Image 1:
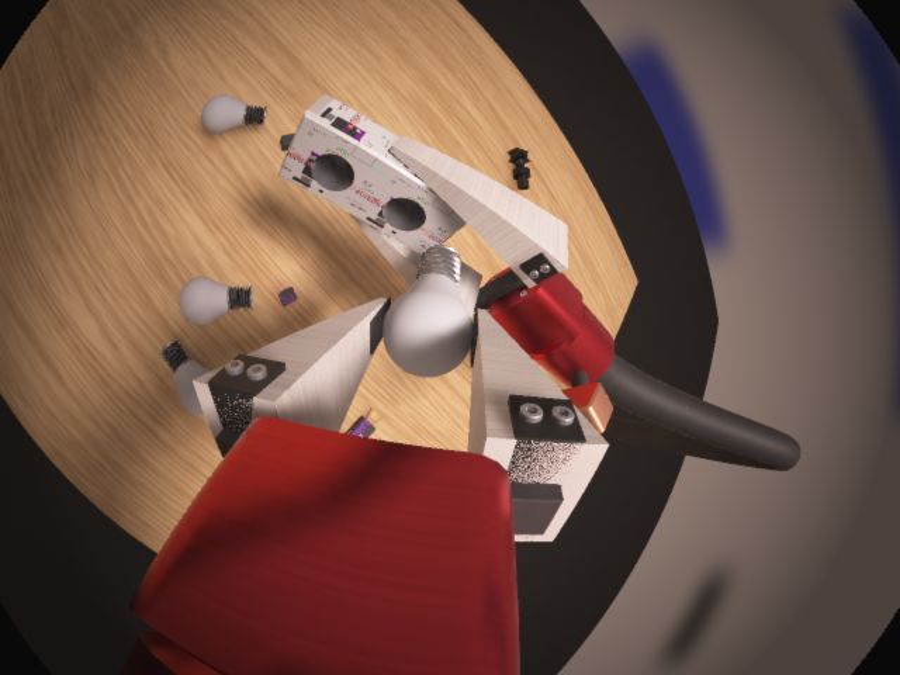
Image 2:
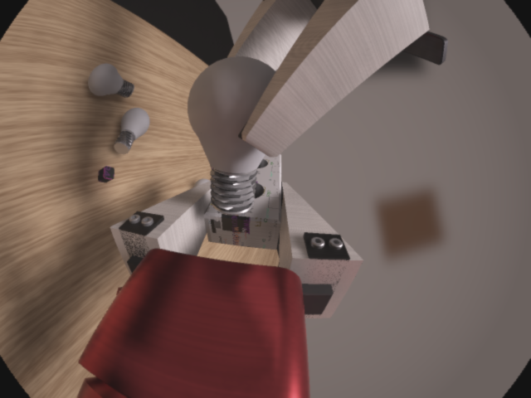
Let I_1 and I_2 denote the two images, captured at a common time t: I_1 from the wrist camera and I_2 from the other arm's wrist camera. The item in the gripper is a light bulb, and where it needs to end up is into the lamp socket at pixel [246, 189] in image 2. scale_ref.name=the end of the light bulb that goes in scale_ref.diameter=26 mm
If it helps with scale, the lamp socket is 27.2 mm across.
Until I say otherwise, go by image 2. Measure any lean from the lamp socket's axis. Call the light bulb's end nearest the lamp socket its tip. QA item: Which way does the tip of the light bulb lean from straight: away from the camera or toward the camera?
The tip leans 2° toward the camera.
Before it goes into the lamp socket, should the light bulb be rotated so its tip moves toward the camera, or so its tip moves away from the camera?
It should be rotated so its tip moves away from the camera.
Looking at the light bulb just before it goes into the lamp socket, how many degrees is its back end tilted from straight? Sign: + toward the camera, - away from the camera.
-2°
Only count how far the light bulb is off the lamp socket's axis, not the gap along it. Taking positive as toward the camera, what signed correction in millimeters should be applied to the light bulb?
-33 mm
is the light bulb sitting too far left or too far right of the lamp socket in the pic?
too far left
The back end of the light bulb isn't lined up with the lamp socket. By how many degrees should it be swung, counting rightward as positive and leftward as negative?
-3°
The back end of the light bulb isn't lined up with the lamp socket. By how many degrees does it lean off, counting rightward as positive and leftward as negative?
+3°
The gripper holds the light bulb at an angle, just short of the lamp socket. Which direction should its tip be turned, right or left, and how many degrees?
Right, 3 degrees
